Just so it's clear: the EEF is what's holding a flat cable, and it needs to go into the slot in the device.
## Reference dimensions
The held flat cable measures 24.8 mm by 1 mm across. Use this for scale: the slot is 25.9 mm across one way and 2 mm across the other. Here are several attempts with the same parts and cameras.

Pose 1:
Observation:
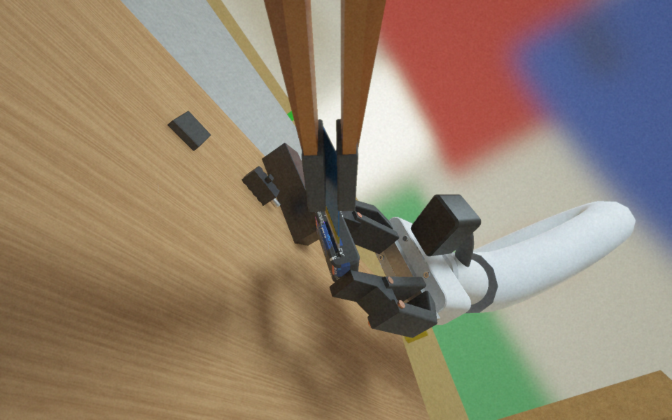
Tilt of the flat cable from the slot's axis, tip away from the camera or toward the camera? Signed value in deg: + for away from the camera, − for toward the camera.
0
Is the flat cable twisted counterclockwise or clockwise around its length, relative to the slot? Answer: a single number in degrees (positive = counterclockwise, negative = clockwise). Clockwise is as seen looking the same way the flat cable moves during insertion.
0
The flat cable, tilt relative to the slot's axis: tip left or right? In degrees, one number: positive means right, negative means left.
0
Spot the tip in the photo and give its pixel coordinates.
[331, 229]
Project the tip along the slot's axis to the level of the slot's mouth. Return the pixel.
[332, 238]
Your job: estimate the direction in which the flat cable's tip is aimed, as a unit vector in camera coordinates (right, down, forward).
[0.02, 0.65, 0.76]

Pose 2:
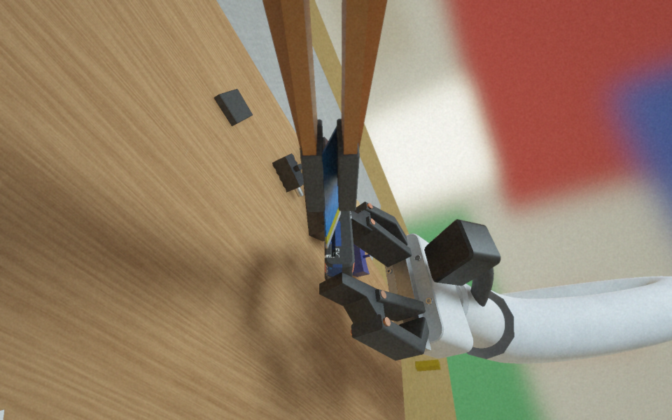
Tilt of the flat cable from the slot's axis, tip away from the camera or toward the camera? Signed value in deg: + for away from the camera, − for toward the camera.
0
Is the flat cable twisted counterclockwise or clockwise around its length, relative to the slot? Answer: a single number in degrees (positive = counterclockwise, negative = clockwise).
-18
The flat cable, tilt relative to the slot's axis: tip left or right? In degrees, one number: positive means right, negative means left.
2
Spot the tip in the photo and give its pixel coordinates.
[333, 229]
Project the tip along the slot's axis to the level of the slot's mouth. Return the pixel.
[333, 236]
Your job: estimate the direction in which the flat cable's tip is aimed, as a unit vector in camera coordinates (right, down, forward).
[0.02, 0.66, 0.75]

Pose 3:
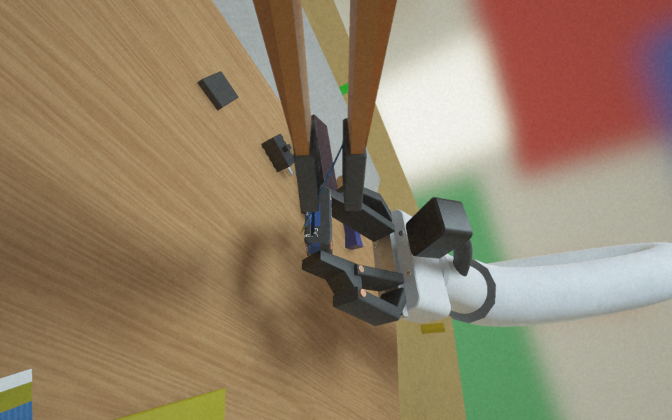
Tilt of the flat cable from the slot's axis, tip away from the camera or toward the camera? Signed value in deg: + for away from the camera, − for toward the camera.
12
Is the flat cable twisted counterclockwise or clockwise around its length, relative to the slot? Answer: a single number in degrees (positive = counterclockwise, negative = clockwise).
-20
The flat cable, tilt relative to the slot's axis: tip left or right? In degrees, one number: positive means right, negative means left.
-15
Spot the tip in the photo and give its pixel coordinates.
[309, 214]
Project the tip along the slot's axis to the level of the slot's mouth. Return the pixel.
[311, 225]
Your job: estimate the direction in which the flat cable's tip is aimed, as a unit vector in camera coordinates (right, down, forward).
[-0.26, 0.42, 0.87]

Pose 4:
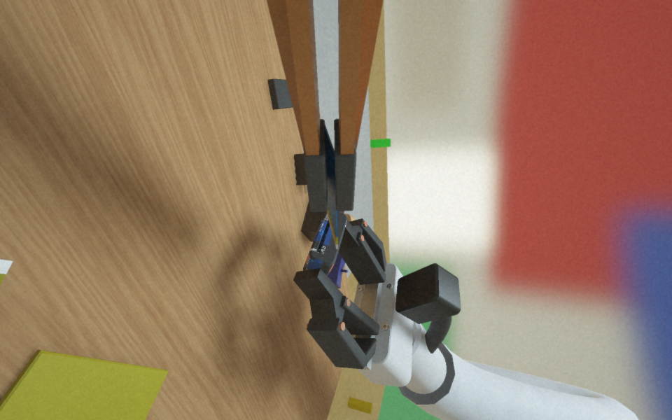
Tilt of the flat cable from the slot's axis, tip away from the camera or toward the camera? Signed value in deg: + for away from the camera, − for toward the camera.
6
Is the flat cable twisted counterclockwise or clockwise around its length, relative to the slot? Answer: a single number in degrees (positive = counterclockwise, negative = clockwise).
27
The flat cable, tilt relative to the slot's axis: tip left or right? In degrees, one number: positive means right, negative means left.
16
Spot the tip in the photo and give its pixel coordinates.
[332, 229]
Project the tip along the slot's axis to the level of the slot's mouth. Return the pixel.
[324, 247]
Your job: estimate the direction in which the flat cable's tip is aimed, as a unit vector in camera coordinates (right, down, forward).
[0.02, 0.66, 0.75]

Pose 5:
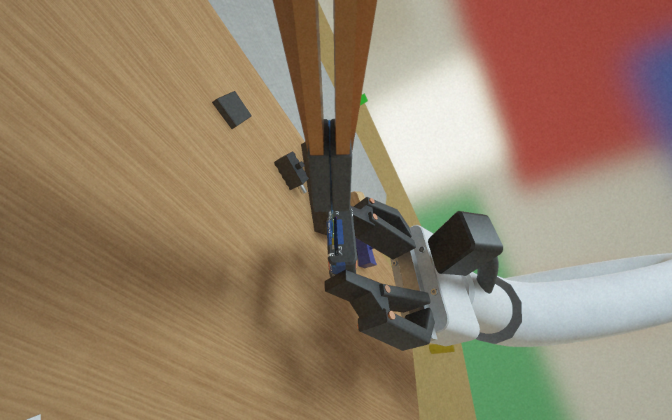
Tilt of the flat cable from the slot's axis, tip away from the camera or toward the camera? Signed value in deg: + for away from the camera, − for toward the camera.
-2
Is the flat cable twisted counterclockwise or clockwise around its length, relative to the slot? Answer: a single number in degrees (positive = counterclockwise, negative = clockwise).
-1
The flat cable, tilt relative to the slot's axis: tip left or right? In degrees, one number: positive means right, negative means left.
-1
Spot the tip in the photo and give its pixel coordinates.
[332, 229]
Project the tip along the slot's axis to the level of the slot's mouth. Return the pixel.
[333, 238]
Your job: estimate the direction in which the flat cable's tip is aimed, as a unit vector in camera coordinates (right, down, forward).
[0.02, 0.66, 0.75]

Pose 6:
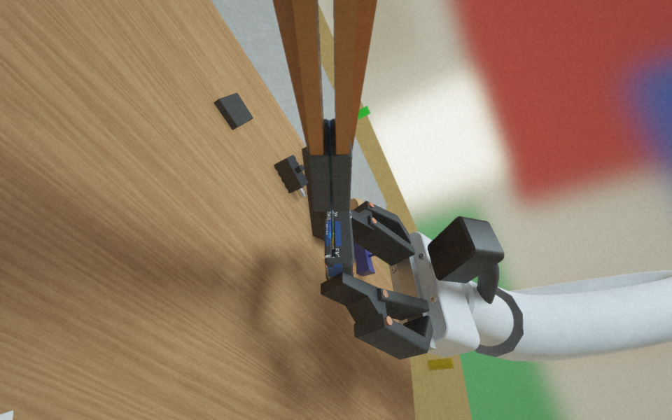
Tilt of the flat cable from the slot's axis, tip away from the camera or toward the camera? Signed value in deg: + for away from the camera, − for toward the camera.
0
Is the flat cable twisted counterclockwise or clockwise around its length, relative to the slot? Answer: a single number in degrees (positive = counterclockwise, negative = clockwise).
0
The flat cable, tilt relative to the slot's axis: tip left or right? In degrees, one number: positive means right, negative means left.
0
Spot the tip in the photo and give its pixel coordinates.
[332, 229]
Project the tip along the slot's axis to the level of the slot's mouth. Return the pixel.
[332, 236]
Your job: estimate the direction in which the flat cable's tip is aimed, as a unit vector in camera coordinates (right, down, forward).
[0.02, 0.66, 0.75]

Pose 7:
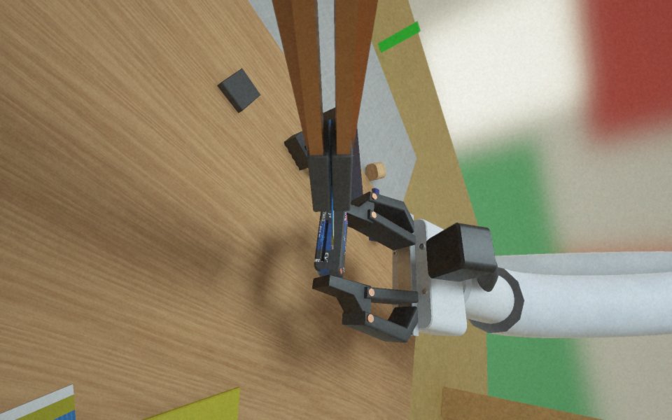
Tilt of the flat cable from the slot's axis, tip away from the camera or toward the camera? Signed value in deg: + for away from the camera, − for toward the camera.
-12
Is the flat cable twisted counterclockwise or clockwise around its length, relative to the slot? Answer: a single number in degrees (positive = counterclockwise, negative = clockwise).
6
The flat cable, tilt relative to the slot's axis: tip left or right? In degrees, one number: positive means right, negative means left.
-9
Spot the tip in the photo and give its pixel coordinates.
[332, 229]
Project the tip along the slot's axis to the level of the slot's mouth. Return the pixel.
[335, 239]
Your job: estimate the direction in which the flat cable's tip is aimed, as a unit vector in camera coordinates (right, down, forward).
[0.02, 0.66, 0.75]

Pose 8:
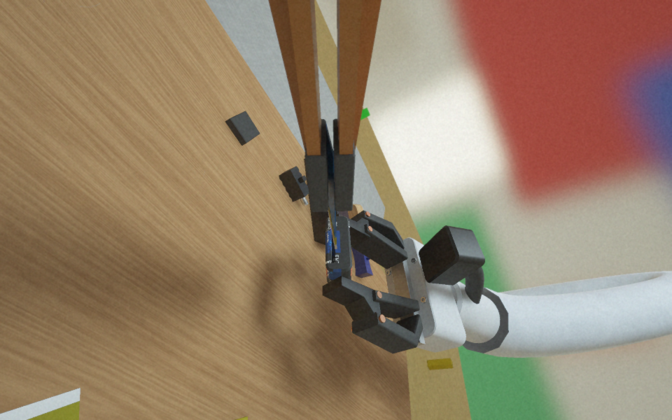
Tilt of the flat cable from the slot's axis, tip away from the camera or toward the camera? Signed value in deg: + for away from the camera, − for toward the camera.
0
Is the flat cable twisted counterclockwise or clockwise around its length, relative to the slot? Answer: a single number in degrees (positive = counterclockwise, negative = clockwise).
8
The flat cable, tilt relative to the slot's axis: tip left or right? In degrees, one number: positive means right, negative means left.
0
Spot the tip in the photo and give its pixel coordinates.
[332, 230]
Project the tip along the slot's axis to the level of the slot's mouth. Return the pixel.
[333, 255]
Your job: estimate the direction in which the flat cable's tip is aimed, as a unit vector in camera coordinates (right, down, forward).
[0.02, 0.66, 0.75]
